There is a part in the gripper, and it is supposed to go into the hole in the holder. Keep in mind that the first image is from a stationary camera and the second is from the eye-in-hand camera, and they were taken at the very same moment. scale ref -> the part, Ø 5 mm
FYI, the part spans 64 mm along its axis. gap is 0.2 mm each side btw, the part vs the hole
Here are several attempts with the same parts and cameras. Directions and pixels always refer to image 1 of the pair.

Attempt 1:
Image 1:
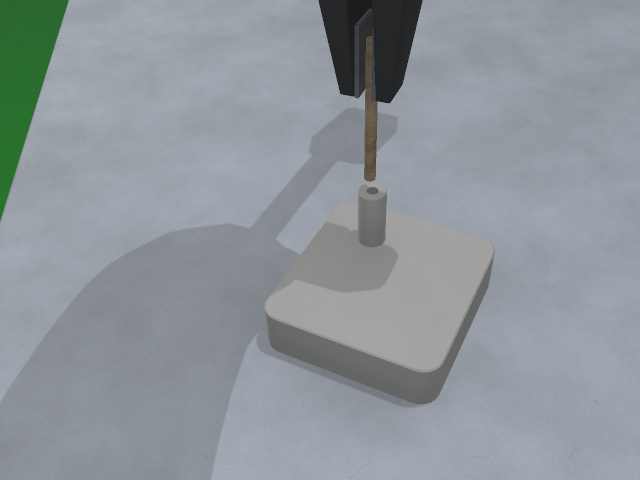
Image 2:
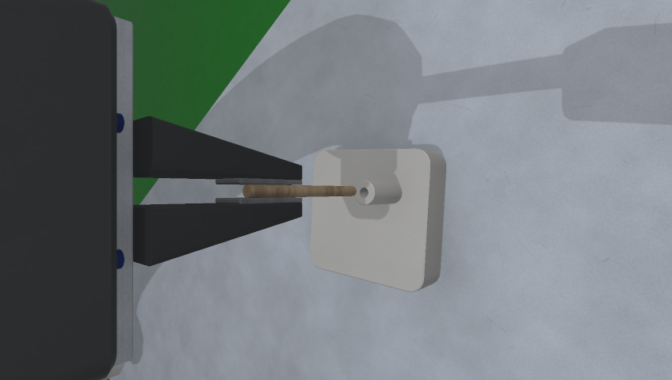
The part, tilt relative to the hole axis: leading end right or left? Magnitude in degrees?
0 deg

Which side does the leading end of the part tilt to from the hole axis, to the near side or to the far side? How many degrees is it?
0 deg

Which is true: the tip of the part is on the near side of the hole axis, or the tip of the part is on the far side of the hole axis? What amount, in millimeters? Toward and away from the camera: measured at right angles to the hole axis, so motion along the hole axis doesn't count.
Near side, 1.2 mm

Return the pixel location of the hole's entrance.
[372, 190]

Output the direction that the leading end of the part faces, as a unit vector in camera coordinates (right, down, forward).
[0.03, 0.74, 0.67]

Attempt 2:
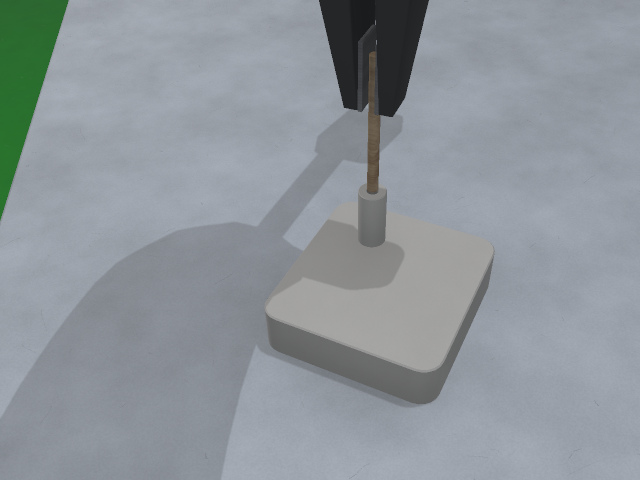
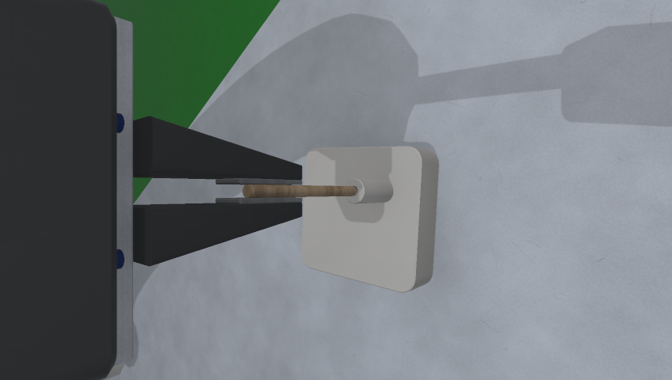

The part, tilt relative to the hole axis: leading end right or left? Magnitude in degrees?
0 deg

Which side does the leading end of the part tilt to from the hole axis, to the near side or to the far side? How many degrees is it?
0 deg

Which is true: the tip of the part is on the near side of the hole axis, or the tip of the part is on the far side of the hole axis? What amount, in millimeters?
0.0 mm

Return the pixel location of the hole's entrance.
[372, 190]

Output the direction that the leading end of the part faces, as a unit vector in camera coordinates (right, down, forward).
[0.03, 0.74, 0.67]

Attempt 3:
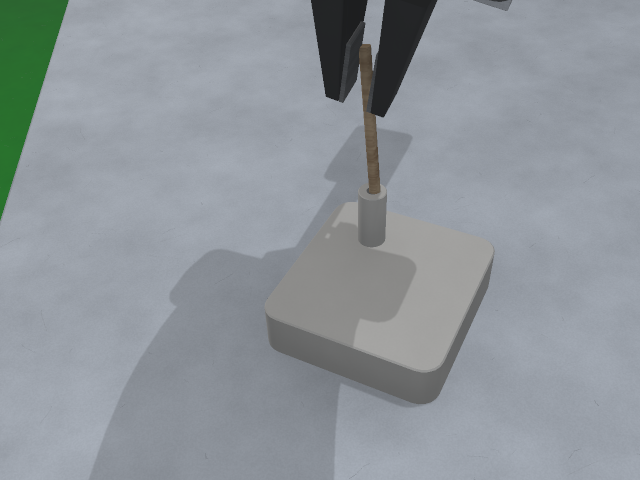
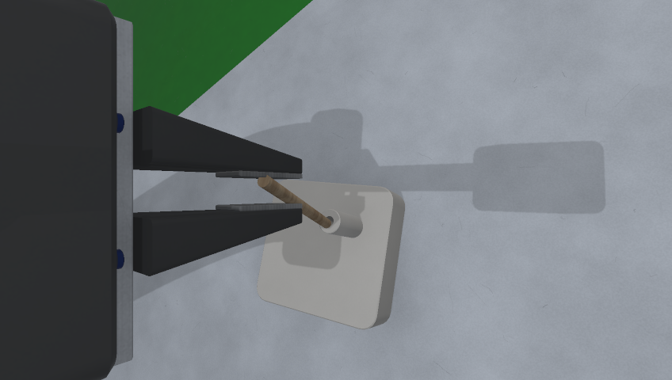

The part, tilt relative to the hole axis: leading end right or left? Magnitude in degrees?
Right, 5 deg

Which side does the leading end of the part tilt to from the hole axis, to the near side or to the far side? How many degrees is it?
Near side, 10 deg

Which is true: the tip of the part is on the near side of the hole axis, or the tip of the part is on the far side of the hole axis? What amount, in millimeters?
Near side, 1.3 mm

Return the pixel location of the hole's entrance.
[372, 190]

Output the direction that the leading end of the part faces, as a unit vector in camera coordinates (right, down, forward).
[0.10, 0.85, 0.52]
